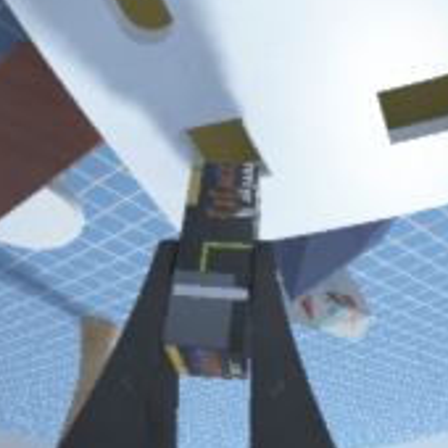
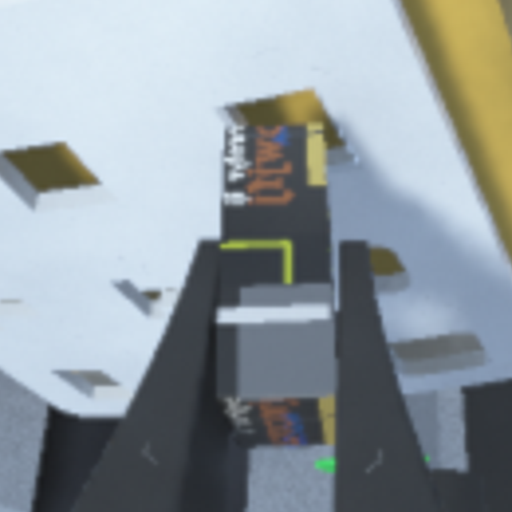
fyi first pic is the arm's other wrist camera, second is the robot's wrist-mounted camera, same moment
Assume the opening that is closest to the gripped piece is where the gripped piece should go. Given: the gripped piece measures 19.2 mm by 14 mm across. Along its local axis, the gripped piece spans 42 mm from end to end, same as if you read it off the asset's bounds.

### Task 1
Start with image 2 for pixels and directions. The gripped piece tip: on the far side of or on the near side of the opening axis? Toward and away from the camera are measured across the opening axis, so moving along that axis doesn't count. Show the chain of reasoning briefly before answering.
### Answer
Image 2: leading end at [279, 163], opening at [290, 139]
Image 1: leading end at [228, 187], opening at [223, 155]
Let g be the gap along the axis, d the offset away from image 2's camera, and s the offset to the right in image 2
s ≈ -1.5 mm
In image 2 it looks 3.7 mm out along the axis: 0.8 g + 0.6 d = 3.7
In image 1 it looks 7.3 mm out along the axis: 0.79 g - 0.62 d - 0.01 s = 7.3
Solving: g = 6.9 mm, d = -3.0 mm
Answer: Near side
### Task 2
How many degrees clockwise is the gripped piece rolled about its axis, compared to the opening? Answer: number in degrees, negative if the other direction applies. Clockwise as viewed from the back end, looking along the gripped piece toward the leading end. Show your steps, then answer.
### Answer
Across its leading end, its midline runs from [235, 165] to [323, 160]
Matched to the opening, that would run from [239, 172] to [320, 153]
So it's rolled about 17° clockwise
Answer: 17
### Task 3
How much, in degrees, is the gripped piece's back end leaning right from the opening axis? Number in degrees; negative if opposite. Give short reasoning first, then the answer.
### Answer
Leading end at [279, 163]
30 mm back along its center line: [282, 343]
If it were straight, that would be at [268, 345]
The difference has a component of 14.0 px right
At about 7.72 px/mm, that's 14.0 / 7.72 = 1.8 mm
Its back end leans asin(1.8 / 30) = 3° that way, so its leading end points left
Answer: 3
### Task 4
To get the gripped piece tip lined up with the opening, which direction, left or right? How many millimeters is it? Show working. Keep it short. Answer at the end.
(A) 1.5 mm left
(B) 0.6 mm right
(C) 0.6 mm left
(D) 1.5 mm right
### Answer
Leading end at [279, 163], opening at [290, 139]
Gap along the axis ≈ 6.9 mm
Pushed straight in, it lands at [281, 127]
Its miss has a component of 9.5 px left
Scale that way ≈ 6.43 px/mm
Offset = 9.5 / 6.43 = 1.5 mm
Answer: D
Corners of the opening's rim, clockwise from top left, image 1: [176, 134], [239, 120], [268, 173], [210, 184]
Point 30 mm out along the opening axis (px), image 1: [217, 272]
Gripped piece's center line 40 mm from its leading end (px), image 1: [208, 357]
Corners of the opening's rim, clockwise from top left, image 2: [221, 110], [312, 92], [355, 165], [271, 180]
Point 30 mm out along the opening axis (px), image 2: [281, 310]
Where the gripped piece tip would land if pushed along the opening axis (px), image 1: [229, 163]
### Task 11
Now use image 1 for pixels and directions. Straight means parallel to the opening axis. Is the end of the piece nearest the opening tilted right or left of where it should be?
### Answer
right
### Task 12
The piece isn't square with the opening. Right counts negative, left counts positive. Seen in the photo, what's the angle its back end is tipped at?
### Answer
3°
